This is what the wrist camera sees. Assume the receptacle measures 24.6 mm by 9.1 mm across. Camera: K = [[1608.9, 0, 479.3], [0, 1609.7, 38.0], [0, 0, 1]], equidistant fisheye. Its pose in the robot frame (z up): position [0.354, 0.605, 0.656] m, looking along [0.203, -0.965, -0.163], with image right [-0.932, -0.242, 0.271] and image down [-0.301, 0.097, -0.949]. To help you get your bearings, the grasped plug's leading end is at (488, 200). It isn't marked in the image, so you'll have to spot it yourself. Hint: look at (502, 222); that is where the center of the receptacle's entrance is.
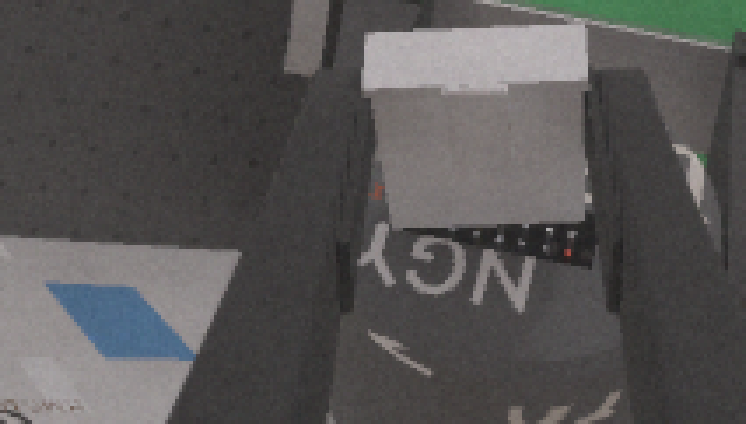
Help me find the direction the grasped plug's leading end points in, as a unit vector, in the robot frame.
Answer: [-0.13, -0.63, -0.77]
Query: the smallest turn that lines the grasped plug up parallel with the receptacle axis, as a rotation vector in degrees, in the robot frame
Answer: [2, -6, 4]
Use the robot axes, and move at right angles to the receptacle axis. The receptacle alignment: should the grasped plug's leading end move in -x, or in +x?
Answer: -x
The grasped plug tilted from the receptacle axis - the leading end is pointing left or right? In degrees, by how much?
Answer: right, 8°
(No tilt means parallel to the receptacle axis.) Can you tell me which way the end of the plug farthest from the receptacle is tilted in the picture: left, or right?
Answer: Left
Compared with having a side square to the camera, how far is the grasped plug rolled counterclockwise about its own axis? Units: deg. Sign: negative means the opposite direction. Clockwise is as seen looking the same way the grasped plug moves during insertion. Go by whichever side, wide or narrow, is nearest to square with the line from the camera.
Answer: -4
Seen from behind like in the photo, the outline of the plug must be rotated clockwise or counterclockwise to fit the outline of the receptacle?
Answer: clockwise
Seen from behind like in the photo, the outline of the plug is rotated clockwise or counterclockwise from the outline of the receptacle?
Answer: counterclockwise
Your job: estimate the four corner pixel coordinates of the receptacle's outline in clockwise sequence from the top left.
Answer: (416, 176), (602, 214), (591, 269), (400, 230)
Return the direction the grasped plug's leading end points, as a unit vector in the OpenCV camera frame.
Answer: [0.06, 0.71, 0.70]
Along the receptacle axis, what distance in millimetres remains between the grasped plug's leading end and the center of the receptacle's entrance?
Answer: 3.9 mm
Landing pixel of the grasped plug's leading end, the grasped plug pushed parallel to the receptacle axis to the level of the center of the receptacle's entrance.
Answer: (486, 219)
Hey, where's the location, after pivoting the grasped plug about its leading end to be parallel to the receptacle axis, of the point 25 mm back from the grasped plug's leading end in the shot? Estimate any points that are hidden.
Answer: (505, 63)
